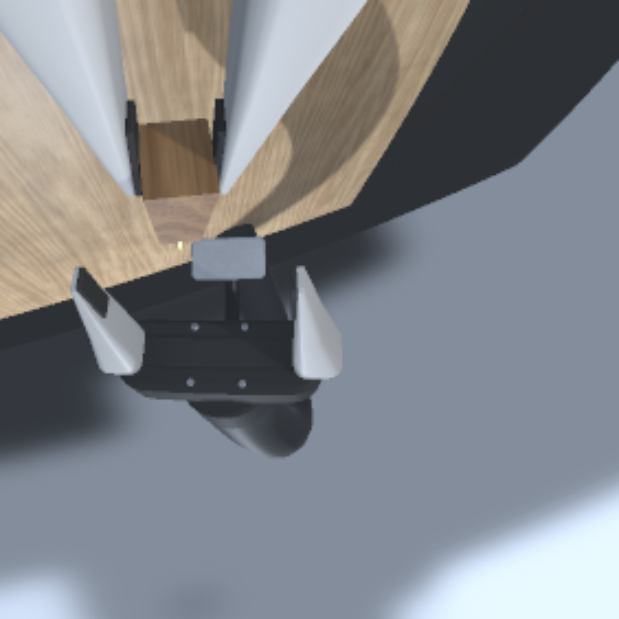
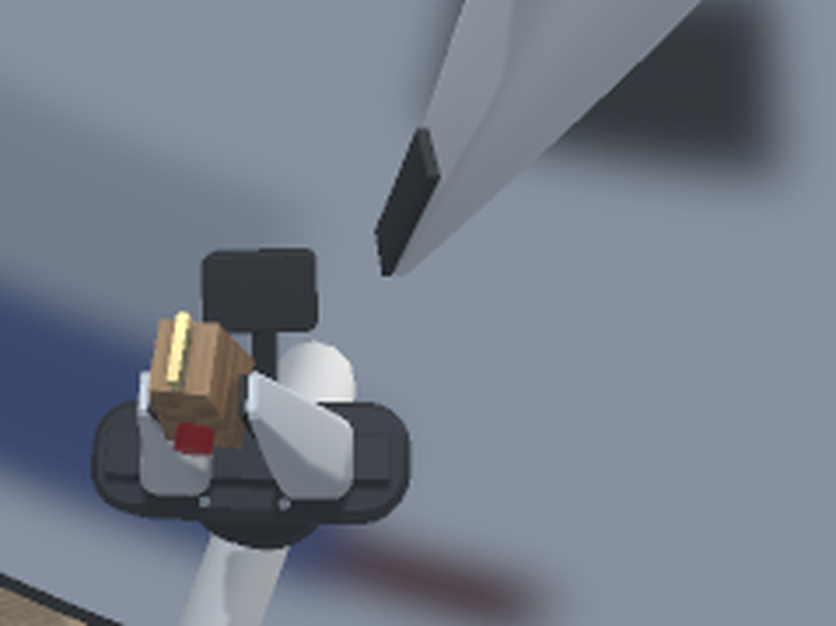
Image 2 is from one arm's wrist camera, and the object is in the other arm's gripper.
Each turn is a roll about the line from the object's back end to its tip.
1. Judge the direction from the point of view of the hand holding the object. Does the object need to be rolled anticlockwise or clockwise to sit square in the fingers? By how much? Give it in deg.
clockwise, 5°

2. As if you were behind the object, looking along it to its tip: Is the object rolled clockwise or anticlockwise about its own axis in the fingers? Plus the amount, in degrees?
anticlockwise, 5°

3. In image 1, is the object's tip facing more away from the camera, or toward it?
away
